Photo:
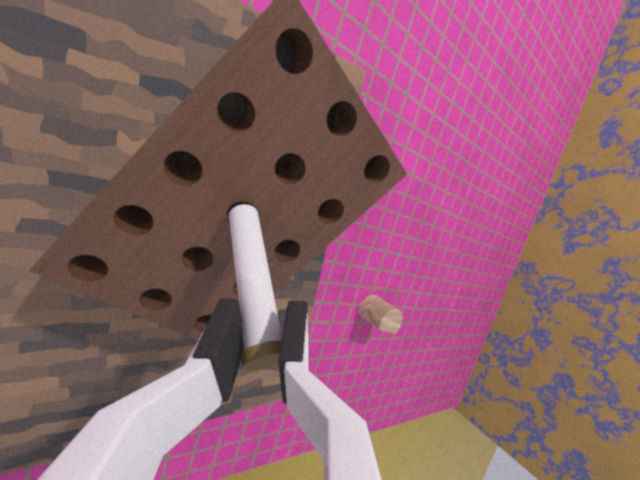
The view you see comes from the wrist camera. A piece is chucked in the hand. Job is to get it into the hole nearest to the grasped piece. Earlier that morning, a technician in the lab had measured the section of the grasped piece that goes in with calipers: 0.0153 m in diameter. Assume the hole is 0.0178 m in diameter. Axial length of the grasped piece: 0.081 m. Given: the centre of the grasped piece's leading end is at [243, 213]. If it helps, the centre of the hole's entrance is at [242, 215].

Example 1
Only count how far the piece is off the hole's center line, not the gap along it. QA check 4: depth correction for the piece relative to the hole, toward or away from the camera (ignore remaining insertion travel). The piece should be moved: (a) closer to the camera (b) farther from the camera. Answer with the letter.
b

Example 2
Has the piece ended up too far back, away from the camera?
No

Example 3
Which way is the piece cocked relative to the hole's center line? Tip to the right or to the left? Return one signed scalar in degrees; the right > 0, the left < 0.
-0.1

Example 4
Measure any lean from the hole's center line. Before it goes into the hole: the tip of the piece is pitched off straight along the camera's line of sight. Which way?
Toward the lens
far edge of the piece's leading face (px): [244, 221]
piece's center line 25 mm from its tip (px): [248, 248]
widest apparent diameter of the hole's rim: 32 px
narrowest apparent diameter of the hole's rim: 28 px
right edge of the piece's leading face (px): [255, 212]
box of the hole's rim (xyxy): [226, 201, 258, 229]
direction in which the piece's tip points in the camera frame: [-0.27, -0.77, 0.57]
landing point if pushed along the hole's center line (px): [242, 210]
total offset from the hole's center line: 3.2 mm
